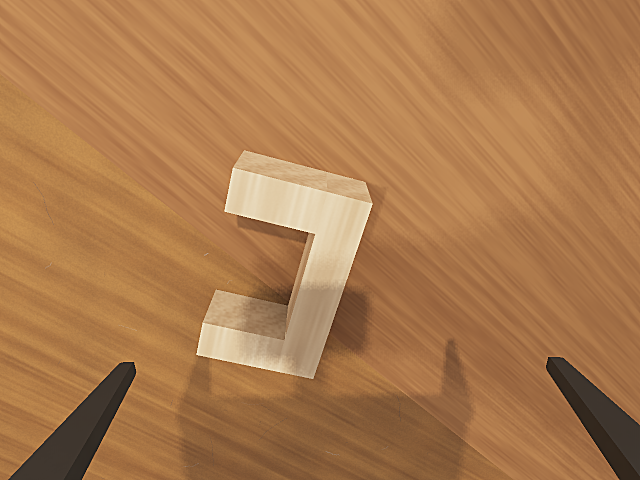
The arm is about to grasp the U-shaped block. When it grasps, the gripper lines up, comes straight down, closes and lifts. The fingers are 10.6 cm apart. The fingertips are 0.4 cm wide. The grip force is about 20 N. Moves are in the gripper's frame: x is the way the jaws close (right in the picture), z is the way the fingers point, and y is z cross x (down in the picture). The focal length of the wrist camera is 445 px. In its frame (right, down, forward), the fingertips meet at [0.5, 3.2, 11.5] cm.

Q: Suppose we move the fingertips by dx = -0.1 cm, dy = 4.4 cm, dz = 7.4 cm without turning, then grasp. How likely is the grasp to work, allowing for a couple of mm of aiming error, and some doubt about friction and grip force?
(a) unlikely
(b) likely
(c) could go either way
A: a

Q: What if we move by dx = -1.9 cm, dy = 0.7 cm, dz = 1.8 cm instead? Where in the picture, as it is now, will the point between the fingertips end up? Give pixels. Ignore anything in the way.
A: [275, 343]

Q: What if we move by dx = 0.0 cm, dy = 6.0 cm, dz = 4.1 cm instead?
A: [334, 416]

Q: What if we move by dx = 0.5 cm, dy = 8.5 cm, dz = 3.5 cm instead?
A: [346, 471]

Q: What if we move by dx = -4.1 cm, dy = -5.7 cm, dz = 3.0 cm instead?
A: [181, 118]

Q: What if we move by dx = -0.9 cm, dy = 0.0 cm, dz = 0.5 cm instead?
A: [306, 353]
